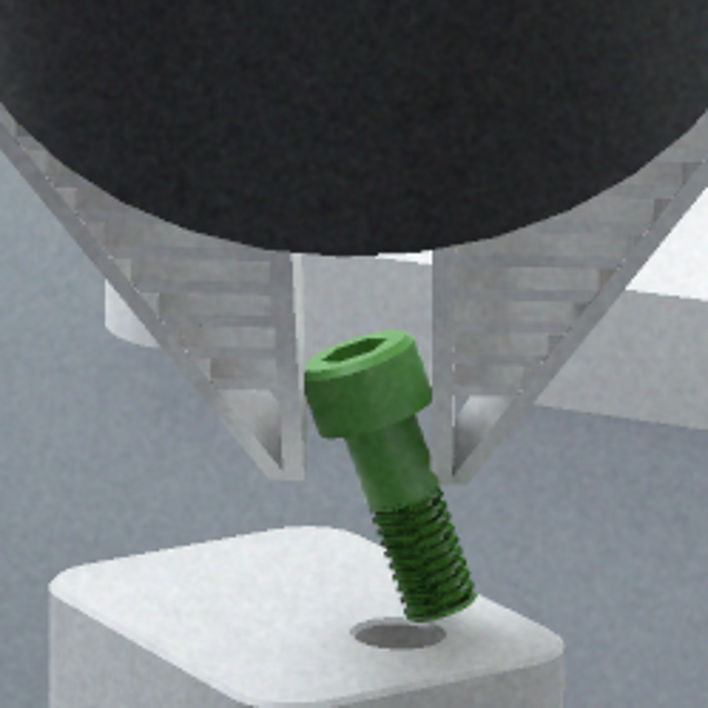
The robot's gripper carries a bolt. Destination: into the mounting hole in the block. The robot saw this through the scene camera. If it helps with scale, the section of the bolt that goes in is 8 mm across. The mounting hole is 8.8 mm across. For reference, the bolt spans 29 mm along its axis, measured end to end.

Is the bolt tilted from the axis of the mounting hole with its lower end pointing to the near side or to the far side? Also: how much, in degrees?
near side, 2°

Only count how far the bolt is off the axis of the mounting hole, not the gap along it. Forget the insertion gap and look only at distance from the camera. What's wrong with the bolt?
Too far from the camera.

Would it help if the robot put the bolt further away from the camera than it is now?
No

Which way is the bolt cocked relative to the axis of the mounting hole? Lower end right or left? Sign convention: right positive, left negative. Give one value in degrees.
19

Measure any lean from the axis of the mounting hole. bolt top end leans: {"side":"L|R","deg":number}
{"side":"L","deg":19}

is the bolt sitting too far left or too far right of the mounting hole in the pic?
too far right

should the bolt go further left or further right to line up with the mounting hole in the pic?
further left

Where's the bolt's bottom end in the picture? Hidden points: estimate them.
x=442, y=607

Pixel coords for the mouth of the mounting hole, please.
x=398, y=633

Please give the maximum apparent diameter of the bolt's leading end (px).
74 px

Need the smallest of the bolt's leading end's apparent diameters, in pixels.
21 px

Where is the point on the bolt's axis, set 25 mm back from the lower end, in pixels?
x=365, y=384

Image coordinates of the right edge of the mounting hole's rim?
x=440, y=634

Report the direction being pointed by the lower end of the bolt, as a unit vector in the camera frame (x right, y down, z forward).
[0.34, 0.91, 0.22]

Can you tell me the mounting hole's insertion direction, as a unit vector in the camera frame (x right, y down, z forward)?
[0.02, 0.95, 0.31]

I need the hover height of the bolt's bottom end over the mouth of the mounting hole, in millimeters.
2 mm

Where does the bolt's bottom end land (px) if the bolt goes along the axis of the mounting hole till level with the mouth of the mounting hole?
x=441, y=628
